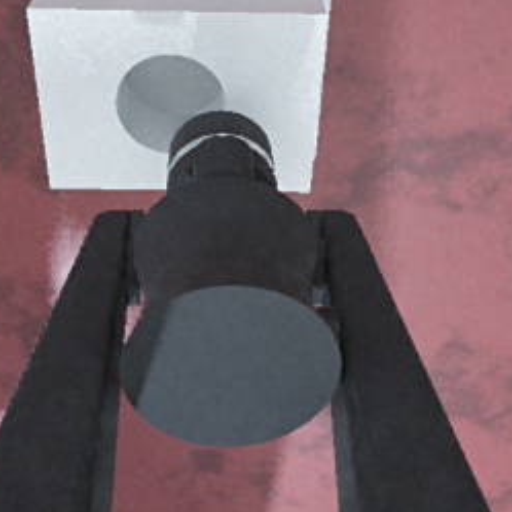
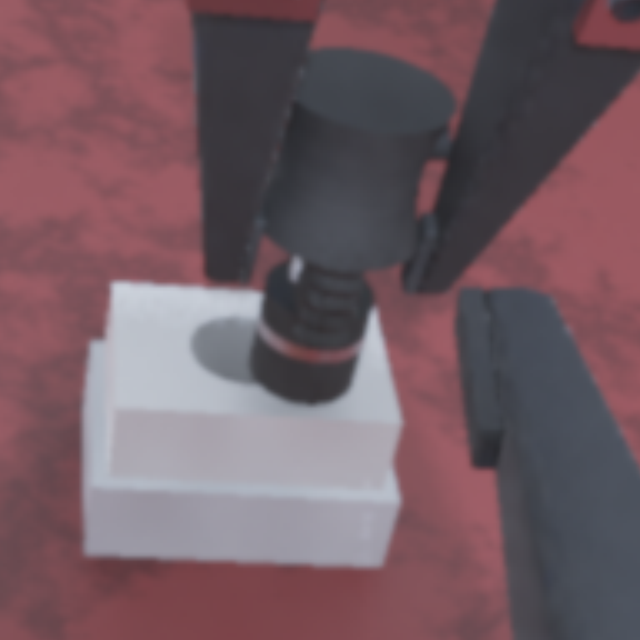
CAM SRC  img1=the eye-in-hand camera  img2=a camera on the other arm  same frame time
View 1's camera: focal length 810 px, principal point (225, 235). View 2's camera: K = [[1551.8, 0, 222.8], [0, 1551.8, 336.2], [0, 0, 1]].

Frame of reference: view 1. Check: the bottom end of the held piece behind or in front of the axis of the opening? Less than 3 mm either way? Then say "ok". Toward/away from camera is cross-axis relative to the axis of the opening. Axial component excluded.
behind
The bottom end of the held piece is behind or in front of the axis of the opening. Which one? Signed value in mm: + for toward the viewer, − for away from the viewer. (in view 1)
-8.4
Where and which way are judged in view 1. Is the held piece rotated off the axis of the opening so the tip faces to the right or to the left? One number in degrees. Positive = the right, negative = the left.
-1
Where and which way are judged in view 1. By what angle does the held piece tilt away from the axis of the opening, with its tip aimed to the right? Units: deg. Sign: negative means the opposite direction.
-1
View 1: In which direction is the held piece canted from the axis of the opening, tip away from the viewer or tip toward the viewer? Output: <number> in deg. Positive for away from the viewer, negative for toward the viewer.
2
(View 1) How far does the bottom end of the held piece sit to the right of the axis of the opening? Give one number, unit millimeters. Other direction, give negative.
9.8
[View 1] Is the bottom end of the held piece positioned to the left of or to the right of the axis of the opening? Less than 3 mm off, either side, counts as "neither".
right
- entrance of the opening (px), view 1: (171, 106)
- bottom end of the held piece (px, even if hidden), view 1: (220, 155)
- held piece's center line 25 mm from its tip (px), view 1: (223, 229)
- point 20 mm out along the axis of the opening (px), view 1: (164, 162)
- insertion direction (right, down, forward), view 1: [0.00, -0.60, 0.80]
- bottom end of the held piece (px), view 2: (300, 373)
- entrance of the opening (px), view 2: (244, 349)
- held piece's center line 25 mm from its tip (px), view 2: (327, 259)
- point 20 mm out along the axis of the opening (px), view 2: (260, 262)
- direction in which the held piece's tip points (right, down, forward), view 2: [-0.16, 0.80, 0.58]
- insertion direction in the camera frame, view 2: [-0.14, 0.78, 0.61]
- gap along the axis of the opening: 2.4 mm
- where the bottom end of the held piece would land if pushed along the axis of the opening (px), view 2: (298, 383)
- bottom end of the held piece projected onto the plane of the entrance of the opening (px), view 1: (220, 148)
